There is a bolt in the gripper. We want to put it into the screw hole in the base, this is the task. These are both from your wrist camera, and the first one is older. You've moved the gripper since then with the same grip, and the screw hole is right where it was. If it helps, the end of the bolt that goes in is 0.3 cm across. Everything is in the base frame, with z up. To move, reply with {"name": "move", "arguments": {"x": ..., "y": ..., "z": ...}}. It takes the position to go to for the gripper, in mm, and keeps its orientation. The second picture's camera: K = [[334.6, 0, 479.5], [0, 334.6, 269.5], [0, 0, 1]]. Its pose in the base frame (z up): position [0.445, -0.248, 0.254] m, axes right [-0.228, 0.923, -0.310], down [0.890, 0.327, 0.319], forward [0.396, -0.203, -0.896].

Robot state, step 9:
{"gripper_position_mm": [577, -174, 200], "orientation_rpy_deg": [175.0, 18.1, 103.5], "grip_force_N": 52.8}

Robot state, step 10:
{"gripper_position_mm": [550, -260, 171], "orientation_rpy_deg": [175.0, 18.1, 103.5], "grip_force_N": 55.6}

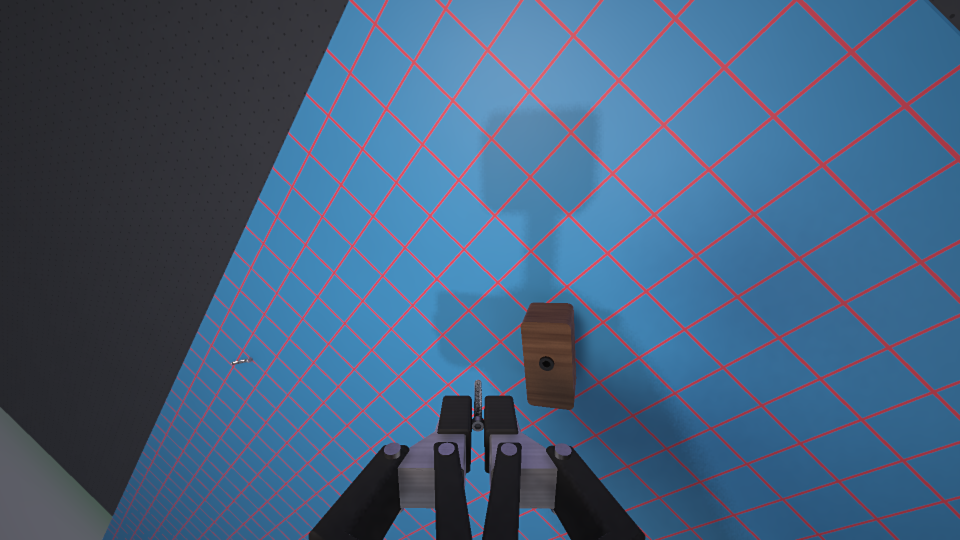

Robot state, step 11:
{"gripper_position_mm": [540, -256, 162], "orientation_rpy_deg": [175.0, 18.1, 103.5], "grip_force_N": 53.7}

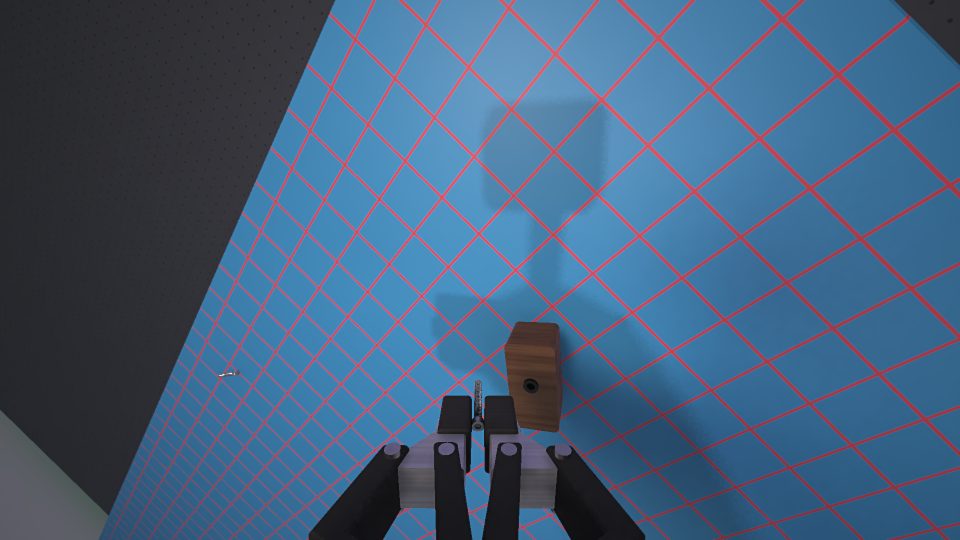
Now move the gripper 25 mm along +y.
{"name": "move", "arguments": {"x": 540, "y": -231, "z": 162}}
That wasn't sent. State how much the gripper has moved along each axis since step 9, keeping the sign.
[-37, -82, -38]
